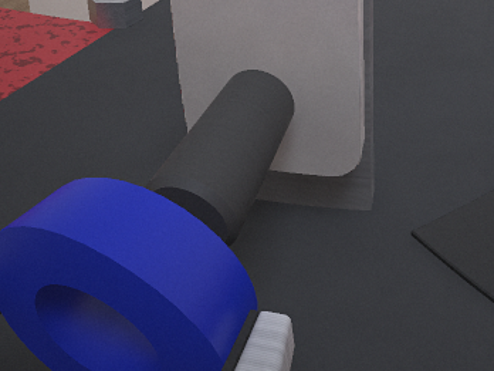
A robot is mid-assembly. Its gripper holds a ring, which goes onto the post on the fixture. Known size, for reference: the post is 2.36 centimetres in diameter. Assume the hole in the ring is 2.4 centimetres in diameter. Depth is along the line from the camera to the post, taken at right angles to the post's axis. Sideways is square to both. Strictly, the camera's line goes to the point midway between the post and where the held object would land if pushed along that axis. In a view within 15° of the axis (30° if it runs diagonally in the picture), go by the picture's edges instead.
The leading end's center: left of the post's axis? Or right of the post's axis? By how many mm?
1 mm left

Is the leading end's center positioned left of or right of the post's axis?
Left

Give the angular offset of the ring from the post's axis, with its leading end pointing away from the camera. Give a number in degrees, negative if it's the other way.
+9.1

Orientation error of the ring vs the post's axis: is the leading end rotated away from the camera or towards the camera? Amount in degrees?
9.1° away
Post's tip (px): (186, 220)
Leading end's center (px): (143, 276)
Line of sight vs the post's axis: 50.3°
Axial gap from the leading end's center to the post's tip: 21 mm
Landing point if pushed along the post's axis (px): (181, 216)
